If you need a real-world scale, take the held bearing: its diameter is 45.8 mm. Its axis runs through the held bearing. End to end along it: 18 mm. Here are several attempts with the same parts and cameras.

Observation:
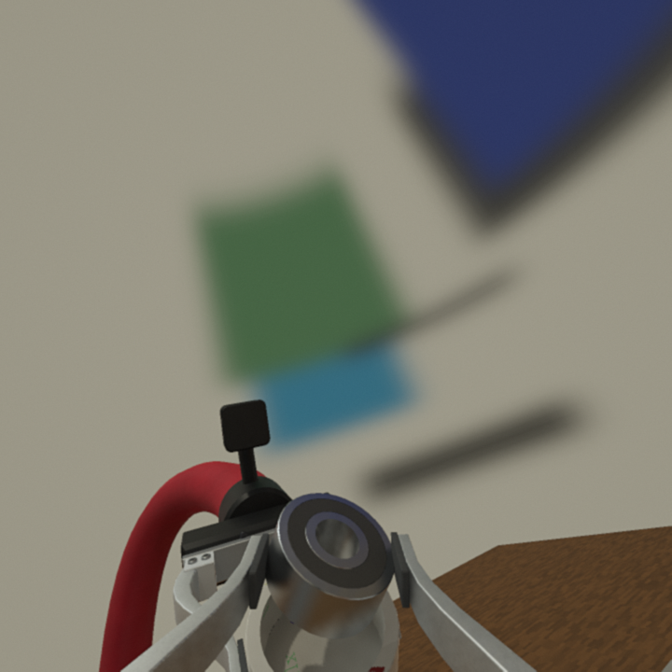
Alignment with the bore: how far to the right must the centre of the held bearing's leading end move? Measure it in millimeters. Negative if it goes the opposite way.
-1
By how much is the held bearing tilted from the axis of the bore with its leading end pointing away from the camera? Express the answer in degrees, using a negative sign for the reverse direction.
+1
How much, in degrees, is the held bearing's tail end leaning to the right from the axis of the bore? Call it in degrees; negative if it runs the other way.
+20
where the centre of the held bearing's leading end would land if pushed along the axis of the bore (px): (323, 601)
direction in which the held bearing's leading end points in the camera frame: [-0.32, 0.92, 0.24]

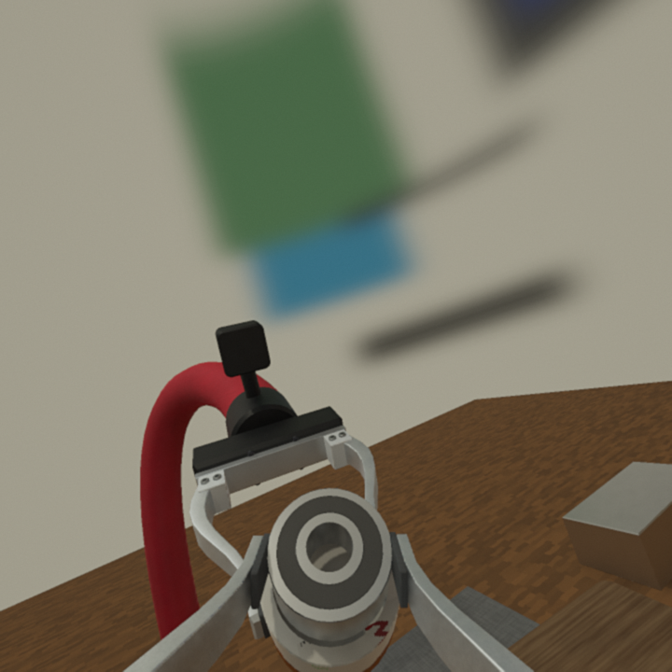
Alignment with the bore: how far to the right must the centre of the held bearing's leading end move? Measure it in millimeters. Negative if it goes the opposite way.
0
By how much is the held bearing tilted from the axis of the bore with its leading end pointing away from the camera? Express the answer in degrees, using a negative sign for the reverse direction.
0
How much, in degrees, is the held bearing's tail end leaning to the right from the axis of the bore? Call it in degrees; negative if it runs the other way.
0
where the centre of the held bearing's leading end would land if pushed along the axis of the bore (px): (330, 572)
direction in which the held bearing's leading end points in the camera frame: [0.03, 0.82, 0.57]

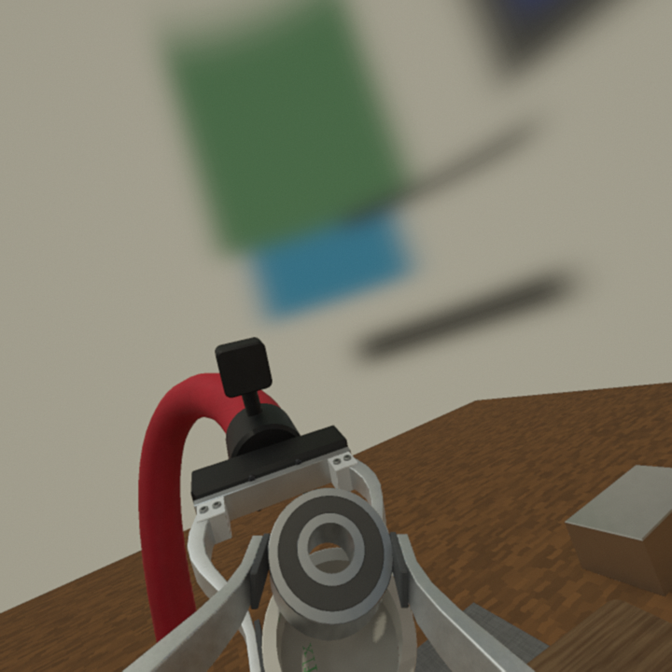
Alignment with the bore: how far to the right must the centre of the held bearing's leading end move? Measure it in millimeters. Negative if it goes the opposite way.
+3
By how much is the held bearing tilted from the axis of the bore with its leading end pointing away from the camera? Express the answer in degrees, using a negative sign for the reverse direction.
+2
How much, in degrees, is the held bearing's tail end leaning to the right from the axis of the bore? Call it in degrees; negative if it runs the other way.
+5
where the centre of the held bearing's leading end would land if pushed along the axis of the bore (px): (328, 576)
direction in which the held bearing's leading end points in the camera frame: [-0.07, 0.80, 0.60]

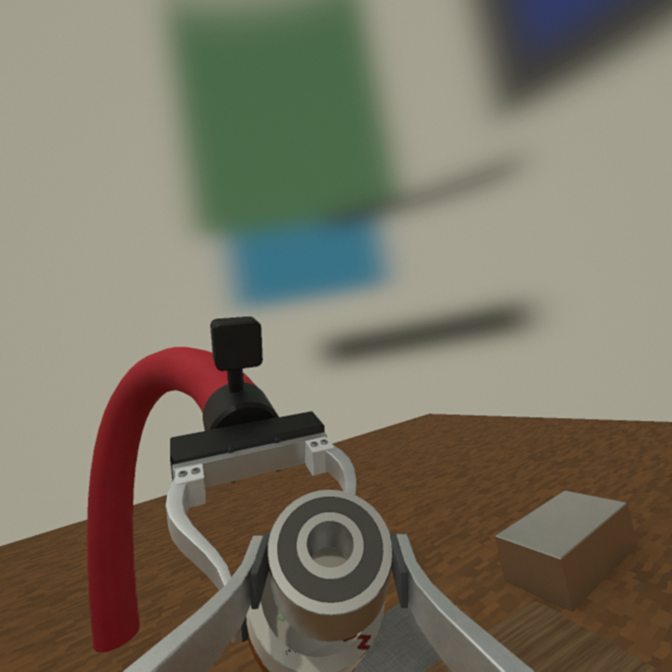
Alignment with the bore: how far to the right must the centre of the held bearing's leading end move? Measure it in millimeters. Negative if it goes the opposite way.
-3
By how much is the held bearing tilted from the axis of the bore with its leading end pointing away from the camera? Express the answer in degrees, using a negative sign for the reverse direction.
-4
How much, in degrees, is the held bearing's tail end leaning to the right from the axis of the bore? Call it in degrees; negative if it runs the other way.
-9
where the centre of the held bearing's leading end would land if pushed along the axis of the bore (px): (324, 583)
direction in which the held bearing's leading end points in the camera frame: [-0.02, 0.88, 0.48]

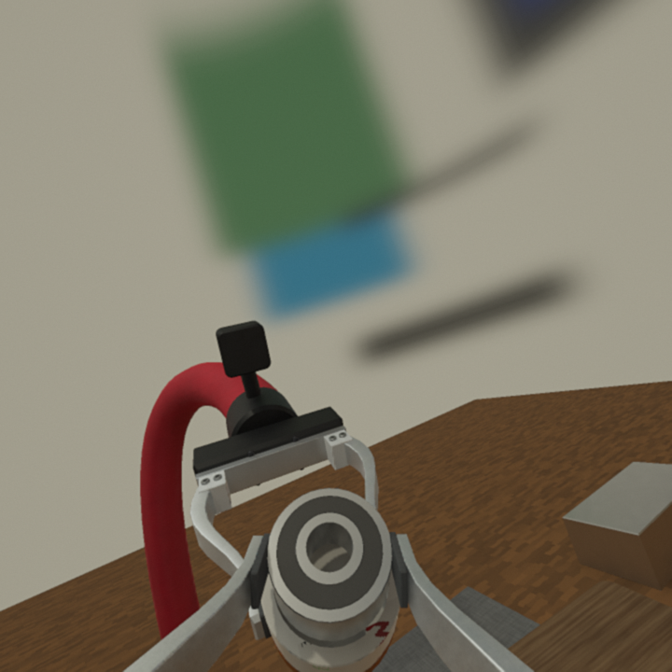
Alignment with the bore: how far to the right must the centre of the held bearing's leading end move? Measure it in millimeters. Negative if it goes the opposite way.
0
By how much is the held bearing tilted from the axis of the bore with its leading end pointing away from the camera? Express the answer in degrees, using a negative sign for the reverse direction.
0
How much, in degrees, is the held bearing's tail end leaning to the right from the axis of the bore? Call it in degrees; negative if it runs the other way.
0
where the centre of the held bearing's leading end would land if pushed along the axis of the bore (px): (331, 572)
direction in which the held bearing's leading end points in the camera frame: [0.03, 0.82, 0.57]

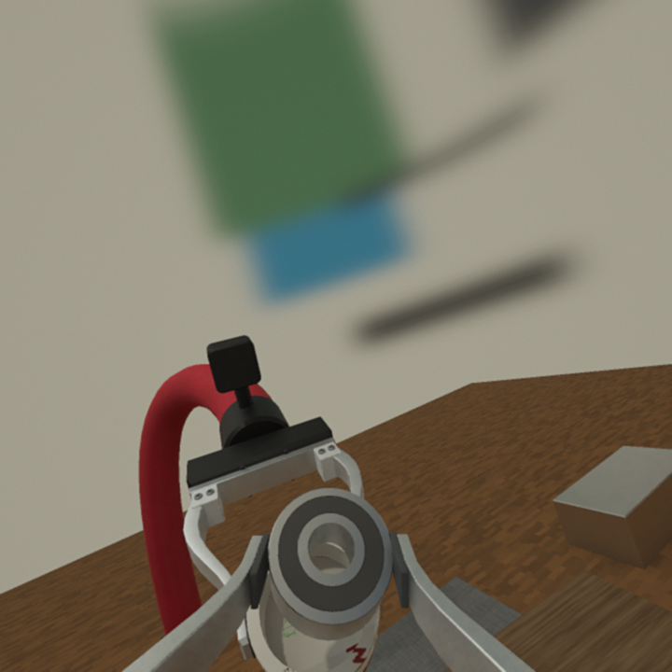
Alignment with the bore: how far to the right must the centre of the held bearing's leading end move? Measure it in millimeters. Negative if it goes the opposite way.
-7
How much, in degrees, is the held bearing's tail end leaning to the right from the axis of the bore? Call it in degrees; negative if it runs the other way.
+6
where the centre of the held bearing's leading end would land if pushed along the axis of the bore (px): (329, 588)
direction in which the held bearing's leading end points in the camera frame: [-0.07, 0.79, 0.60]

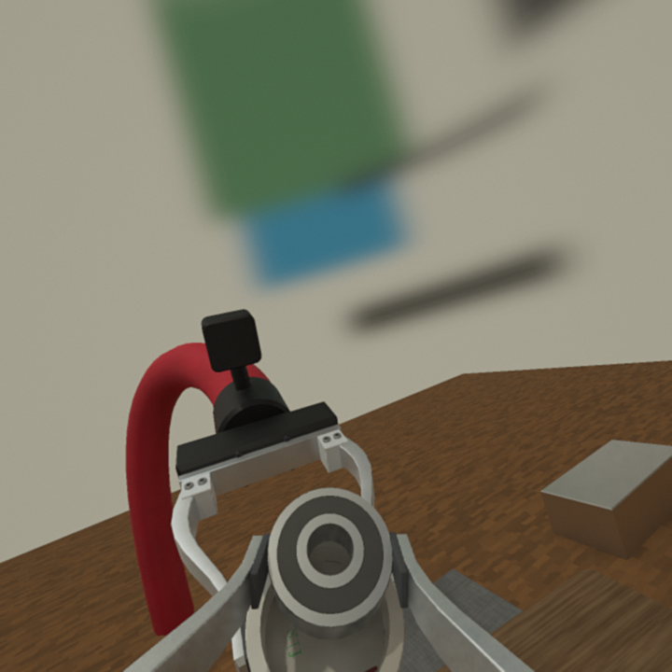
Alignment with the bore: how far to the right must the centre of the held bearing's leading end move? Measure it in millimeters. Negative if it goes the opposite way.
-2
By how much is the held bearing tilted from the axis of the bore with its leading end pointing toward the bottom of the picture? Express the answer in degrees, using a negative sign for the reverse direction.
0
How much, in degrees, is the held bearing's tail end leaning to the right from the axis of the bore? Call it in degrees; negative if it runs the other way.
0
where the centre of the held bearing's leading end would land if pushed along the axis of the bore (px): (329, 565)
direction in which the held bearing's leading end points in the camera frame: [-0.01, 0.77, 0.64]

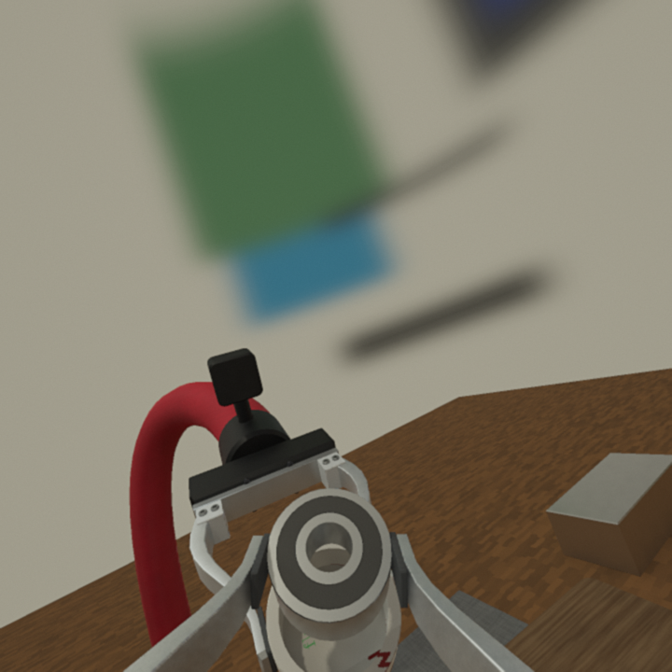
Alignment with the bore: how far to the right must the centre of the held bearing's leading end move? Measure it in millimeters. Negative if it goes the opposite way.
0
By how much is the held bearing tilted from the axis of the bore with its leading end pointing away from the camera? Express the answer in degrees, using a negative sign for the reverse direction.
0
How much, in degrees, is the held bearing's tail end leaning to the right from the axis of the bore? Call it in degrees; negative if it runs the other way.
-1
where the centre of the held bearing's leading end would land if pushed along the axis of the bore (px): (332, 593)
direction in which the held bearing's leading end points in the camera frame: [0.05, 0.82, 0.57]
